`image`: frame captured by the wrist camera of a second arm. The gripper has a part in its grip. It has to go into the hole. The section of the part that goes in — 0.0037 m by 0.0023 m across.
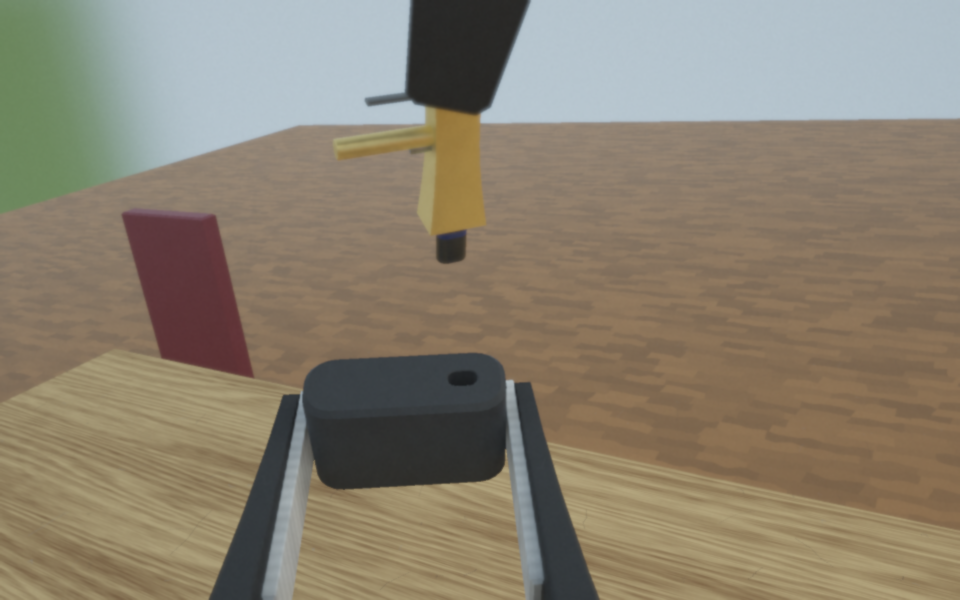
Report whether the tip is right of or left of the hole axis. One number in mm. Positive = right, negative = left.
-0.9
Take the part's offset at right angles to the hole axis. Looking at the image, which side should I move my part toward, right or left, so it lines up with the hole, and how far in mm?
Right, 0.9 mm
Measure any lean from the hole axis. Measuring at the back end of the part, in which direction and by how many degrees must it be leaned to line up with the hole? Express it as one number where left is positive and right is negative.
+2°
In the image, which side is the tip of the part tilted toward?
Left
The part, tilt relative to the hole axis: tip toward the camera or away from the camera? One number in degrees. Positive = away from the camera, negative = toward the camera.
-1
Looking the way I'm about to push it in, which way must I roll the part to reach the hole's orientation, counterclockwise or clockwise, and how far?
Clockwise, 18°.
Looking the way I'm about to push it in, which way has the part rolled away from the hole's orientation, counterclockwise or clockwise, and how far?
Counterclockwise, 18°.
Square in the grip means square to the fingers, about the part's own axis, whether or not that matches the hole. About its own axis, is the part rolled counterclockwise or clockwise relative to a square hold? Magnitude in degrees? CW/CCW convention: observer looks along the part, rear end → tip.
counterclockwise, 19°
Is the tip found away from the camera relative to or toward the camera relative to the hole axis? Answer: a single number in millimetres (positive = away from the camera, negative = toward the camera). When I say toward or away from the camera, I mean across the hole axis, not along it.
-1.1
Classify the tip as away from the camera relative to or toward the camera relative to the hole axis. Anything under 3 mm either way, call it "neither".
neither
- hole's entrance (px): [462, 377]
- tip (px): [450, 257]
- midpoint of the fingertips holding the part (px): [445, 81]
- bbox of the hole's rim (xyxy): [447, 370, 477, 385]
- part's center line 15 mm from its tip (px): [452, 147]
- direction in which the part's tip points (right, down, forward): [-0.03, 0.77, 0.63]
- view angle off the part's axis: 54°
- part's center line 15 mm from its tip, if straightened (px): [446, 148]
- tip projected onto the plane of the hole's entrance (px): [455, 383]
